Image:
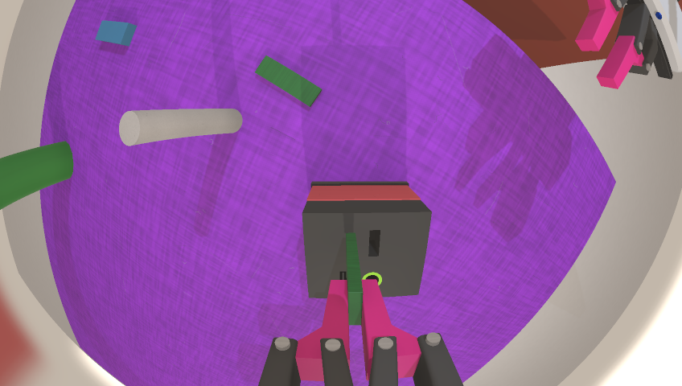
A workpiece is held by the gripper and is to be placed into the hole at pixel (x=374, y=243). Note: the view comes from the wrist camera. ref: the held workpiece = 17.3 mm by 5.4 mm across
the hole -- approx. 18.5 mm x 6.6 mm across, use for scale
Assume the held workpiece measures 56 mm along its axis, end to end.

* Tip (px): [350, 246]
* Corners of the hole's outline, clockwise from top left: [369, 230], [380, 230], [378, 256], [368, 256]
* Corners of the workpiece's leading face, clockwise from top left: [345, 232], [355, 232], [354, 259], [345, 259]
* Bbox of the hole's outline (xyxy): [368, 230, 380, 256]
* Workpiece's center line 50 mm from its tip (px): [354, 299]
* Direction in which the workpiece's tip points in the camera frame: [0.00, -0.24, 0.97]
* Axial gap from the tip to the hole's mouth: 7.7 mm
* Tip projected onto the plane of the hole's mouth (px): [350, 240]
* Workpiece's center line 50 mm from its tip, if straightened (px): [354, 304]
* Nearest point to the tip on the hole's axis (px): [375, 249]
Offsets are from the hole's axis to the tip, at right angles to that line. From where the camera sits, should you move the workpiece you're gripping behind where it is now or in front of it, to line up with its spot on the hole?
Behind
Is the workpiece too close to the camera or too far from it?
Too close
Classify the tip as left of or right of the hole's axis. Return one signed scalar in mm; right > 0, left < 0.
-14.3
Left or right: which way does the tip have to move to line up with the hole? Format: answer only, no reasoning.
Right
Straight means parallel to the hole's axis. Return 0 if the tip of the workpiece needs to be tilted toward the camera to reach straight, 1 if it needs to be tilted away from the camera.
0
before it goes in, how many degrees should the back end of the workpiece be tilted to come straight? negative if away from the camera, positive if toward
-3°
